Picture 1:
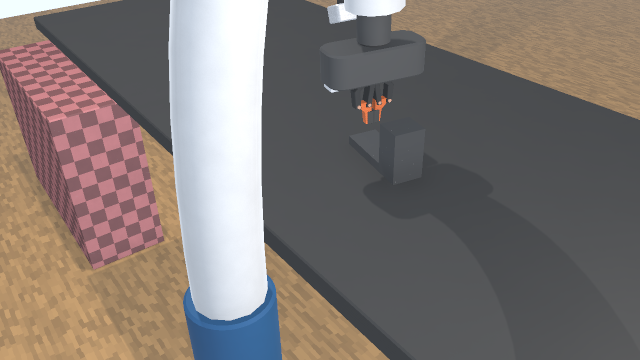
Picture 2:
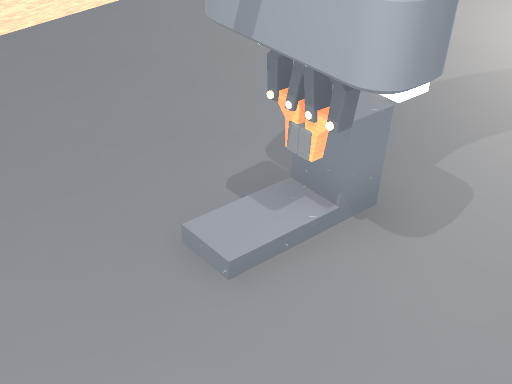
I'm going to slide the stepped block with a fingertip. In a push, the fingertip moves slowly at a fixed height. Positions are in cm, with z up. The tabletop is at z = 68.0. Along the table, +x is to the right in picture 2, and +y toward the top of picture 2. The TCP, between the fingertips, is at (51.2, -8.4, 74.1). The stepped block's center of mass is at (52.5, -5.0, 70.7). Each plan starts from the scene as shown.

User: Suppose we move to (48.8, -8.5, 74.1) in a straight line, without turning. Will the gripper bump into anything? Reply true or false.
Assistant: false

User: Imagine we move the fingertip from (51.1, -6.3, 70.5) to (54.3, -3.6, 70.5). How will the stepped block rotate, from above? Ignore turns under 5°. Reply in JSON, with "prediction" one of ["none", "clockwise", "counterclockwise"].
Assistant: {"prediction": "none"}

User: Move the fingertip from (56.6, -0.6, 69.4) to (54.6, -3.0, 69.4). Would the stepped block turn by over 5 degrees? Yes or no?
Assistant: No

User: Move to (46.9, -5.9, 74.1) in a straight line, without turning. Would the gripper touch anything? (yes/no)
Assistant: no
